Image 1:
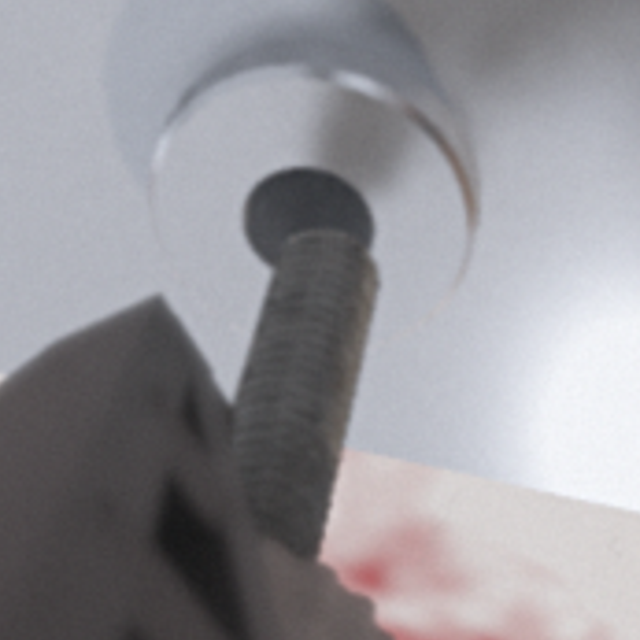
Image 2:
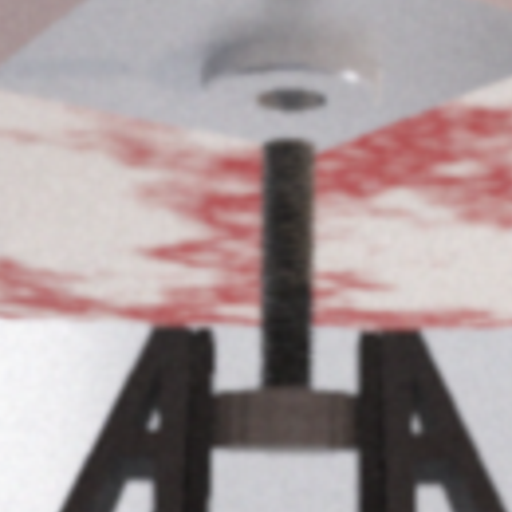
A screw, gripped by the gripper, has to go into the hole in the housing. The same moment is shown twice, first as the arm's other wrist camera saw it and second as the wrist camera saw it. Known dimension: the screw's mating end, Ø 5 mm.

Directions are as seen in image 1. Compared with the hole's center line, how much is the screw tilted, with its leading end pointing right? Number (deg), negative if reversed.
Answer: 0
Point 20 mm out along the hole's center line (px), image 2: (288, 324)
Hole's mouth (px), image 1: (307, 226)
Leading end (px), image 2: (289, 145)
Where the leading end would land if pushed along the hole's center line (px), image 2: (290, 93)
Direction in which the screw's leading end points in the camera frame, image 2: [0.01, -0.97, 0.25]
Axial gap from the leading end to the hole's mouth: 0.0047 m
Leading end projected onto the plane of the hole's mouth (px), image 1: (343, 213)
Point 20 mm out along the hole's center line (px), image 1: (220, 528)
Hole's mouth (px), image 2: (290, 100)
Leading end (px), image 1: (327, 273)
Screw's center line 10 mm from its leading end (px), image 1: (287, 423)

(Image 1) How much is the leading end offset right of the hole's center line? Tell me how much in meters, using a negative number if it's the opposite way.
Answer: 0.0015

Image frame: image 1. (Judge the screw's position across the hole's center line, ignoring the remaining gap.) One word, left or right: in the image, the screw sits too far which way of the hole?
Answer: right
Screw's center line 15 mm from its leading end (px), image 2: (287, 317)

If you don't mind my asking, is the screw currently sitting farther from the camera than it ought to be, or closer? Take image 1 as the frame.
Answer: closer

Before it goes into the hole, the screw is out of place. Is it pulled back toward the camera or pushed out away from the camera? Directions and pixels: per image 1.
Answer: Pulled back

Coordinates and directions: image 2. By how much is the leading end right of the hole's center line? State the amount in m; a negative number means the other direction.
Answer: -0.0001
